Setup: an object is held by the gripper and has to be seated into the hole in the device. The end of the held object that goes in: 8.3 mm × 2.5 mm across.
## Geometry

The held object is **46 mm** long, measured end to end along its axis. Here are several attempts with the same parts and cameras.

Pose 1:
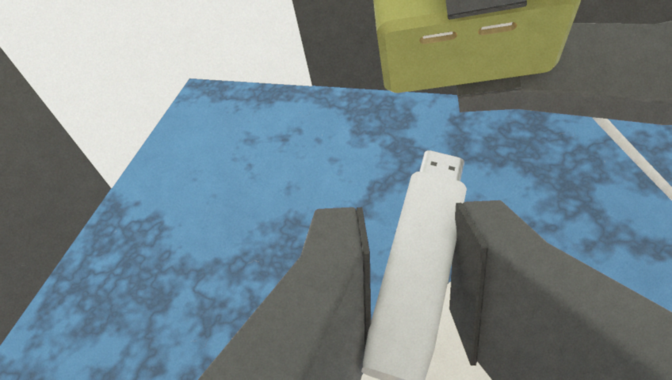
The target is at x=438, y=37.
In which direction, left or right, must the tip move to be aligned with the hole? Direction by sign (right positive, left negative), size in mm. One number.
2.8
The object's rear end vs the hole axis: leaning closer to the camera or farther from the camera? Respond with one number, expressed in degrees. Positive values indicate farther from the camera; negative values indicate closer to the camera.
-14
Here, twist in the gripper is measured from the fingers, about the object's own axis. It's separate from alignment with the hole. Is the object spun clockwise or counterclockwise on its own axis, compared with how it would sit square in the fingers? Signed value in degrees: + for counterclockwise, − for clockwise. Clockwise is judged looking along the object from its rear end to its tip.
-2
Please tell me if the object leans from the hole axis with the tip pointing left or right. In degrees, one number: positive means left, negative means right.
-17
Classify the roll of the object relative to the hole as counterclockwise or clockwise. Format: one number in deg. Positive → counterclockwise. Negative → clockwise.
-10
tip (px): x=444, y=157
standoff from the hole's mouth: 29.8 mm

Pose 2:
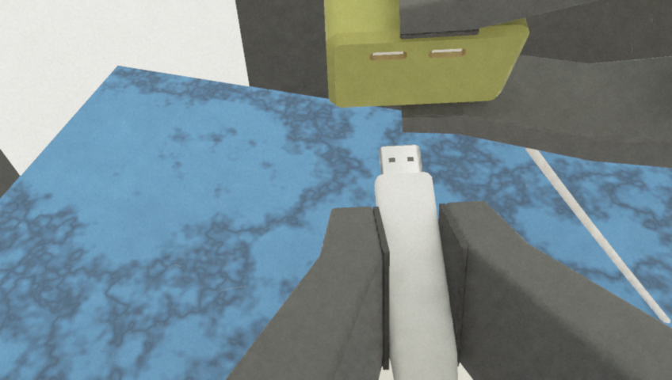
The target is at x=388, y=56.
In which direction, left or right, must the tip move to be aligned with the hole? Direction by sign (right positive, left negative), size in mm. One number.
0.0
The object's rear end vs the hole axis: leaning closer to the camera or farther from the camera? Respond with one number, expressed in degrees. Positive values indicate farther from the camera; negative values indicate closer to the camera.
0
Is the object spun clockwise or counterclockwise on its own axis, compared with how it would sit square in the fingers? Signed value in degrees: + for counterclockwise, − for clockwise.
0
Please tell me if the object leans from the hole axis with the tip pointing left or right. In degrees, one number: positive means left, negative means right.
0
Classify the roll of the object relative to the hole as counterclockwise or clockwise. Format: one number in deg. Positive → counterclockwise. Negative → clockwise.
0
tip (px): x=398, y=148
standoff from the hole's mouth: 23.5 mm

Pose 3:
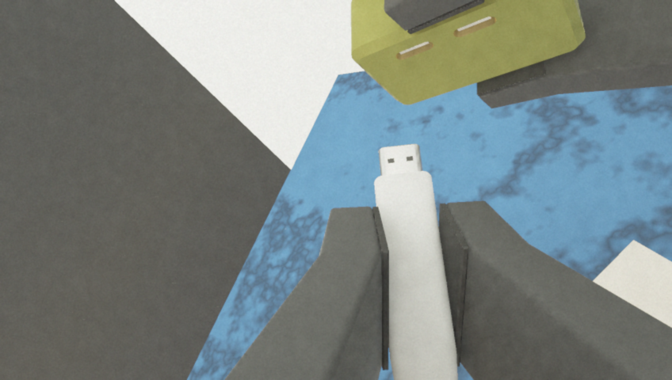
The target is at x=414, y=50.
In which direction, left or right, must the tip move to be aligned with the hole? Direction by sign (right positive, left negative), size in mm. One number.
4.3
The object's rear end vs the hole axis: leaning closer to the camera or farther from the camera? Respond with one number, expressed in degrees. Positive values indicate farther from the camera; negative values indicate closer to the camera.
-3
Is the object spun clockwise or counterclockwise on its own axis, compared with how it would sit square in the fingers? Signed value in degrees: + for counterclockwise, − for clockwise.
8
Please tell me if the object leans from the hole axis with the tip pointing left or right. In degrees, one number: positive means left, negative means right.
3
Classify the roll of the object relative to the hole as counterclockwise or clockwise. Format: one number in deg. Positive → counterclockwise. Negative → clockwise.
-26
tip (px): x=398, y=148
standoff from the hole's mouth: 21.6 mm

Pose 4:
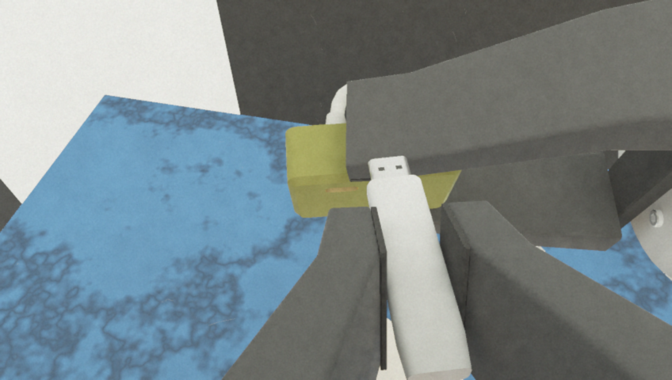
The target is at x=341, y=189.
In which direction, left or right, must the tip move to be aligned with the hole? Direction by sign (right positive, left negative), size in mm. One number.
-11.2
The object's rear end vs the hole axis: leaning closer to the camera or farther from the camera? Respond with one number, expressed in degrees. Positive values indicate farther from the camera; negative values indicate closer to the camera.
-17
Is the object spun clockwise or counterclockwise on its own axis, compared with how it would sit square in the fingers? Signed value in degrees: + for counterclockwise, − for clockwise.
1
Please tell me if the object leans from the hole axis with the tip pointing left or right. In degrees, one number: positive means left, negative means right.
3
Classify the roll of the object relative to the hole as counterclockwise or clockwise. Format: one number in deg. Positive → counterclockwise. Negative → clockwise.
0
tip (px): x=387, y=160
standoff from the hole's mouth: 3.5 mm

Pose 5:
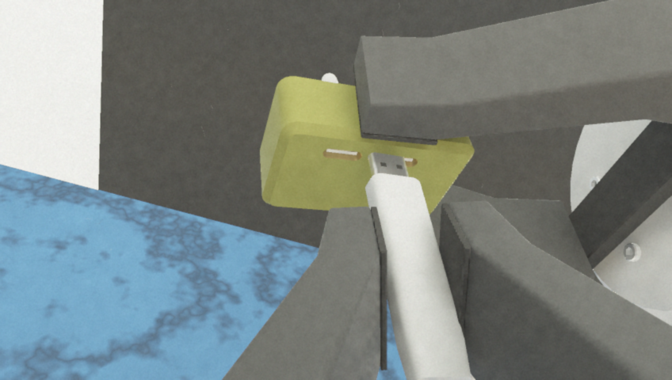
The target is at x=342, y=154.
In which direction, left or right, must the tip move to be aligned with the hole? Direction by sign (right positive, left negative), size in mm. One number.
-8.7
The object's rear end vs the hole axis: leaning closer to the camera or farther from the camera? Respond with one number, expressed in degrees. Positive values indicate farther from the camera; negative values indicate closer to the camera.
2
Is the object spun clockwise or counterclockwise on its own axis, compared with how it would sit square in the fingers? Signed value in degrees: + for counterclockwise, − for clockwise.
-22
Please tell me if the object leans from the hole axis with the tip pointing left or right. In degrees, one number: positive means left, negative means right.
-1
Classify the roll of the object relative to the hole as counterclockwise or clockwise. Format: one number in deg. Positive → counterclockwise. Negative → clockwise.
-3
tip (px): x=386, y=157
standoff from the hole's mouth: 1.3 mm

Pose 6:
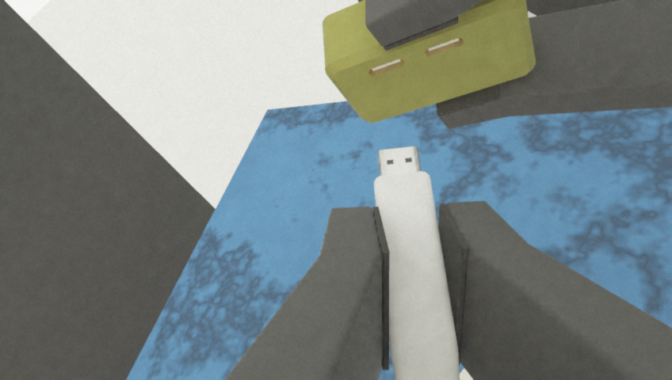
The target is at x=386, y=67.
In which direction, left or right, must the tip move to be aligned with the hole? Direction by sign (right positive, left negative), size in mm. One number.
0.0
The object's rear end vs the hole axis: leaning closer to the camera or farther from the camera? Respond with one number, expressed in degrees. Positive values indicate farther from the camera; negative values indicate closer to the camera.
-3
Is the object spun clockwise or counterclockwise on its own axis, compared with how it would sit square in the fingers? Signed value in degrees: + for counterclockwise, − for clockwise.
7
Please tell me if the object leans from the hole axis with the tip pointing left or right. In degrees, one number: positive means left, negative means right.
0
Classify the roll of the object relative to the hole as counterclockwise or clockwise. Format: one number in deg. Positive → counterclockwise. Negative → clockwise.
-18
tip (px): x=397, y=150
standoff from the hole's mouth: 21.6 mm

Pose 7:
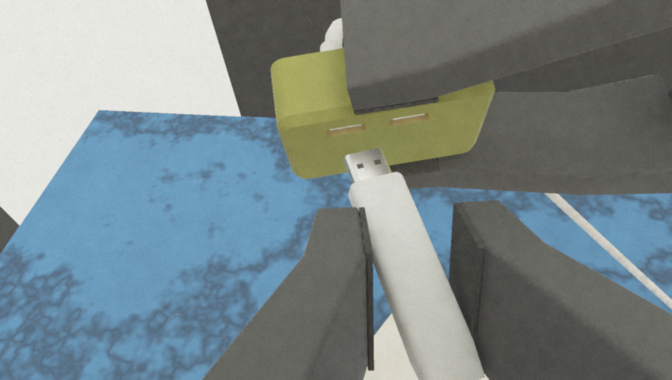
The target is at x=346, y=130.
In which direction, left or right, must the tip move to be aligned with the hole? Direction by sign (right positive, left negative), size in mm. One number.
-2.3
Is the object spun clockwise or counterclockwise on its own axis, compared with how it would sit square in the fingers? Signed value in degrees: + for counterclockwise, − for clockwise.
-7
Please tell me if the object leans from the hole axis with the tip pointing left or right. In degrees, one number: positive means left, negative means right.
10
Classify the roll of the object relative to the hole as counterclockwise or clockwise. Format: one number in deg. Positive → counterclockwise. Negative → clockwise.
-10
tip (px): x=362, y=153
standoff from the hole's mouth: 5.6 mm

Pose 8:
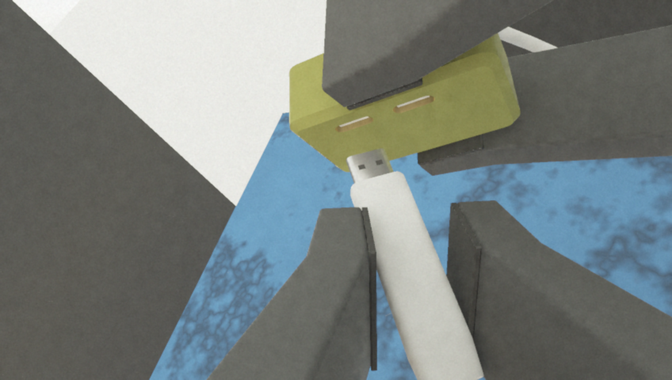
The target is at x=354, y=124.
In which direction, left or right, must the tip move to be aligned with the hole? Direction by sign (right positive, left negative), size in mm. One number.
-1.8
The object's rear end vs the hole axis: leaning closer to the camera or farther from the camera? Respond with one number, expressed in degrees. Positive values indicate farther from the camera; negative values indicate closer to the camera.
-3
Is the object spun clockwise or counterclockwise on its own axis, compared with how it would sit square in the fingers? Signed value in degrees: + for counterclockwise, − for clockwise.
0
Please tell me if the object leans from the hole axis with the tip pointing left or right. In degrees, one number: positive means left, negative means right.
14
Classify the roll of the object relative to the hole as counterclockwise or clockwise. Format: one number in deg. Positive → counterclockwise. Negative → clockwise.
-28
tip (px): x=365, y=154
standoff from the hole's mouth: 6.7 mm
